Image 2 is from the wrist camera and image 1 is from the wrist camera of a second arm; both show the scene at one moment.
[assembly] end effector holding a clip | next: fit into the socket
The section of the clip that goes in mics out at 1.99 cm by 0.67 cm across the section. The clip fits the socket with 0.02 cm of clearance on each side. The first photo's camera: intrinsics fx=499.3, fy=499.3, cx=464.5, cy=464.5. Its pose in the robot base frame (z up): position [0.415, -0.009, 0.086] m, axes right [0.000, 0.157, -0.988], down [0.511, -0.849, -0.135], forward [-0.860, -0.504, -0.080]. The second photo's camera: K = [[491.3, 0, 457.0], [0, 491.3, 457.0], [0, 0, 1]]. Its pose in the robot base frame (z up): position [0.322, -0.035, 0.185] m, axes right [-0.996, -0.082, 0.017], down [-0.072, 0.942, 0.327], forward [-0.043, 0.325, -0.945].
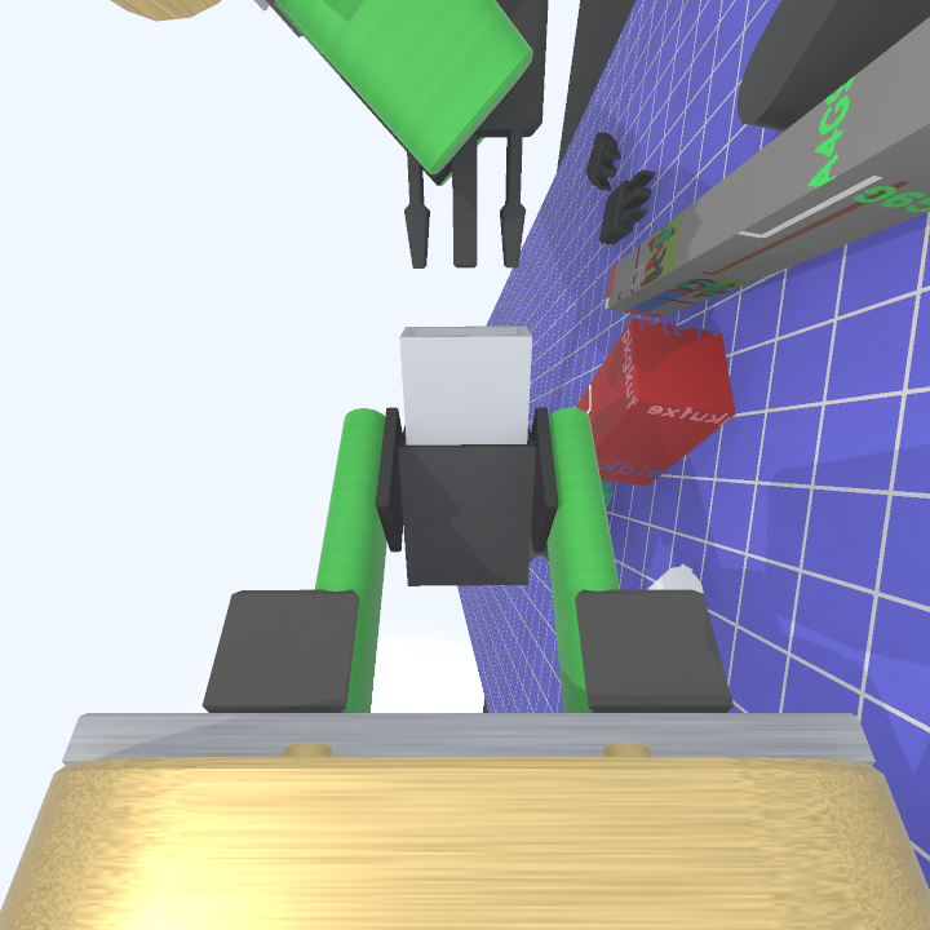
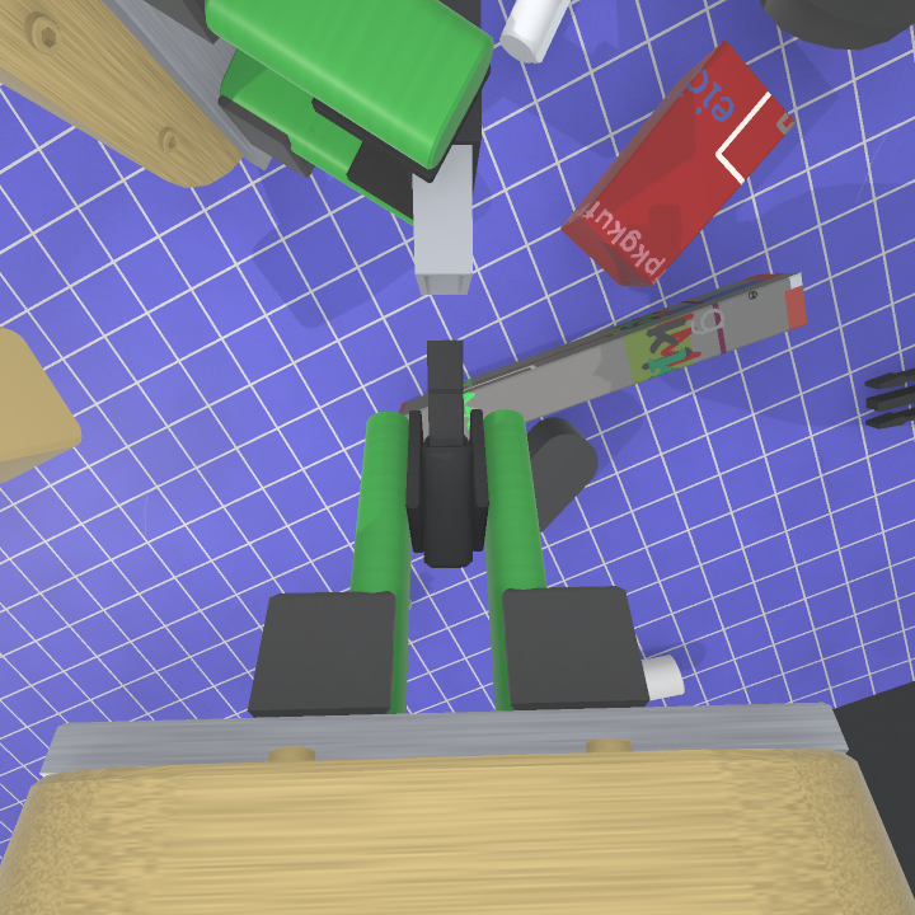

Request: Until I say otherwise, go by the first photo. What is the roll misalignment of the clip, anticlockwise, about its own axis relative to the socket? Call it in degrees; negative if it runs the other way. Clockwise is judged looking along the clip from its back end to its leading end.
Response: 0

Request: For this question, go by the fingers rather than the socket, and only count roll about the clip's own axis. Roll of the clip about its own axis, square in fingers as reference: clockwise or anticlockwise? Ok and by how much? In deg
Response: 0°

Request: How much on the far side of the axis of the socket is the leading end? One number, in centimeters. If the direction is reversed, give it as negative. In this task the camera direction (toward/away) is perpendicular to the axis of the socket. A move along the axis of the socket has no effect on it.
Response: 0.0

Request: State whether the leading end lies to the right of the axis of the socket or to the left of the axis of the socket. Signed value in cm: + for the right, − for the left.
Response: 0.0

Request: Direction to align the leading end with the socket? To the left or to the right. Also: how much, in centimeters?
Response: 0.0 cm
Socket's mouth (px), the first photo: (465, 331)
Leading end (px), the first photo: (465, 266)
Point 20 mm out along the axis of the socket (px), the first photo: (464, 209)
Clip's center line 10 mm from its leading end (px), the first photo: (464, 202)
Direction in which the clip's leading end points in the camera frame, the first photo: [0.01, 0.90, 0.43]
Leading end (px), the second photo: (444, 343)
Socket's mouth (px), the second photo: (444, 285)
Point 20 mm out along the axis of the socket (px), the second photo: (445, 387)
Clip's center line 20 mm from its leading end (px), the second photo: (446, 441)
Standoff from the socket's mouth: 1.1 cm
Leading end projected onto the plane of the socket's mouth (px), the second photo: (444, 285)
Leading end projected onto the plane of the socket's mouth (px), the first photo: (465, 331)
